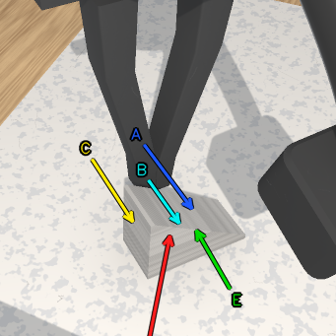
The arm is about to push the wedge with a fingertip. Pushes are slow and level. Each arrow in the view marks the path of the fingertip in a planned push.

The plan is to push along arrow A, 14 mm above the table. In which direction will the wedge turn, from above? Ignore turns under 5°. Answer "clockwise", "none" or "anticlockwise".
clockwise
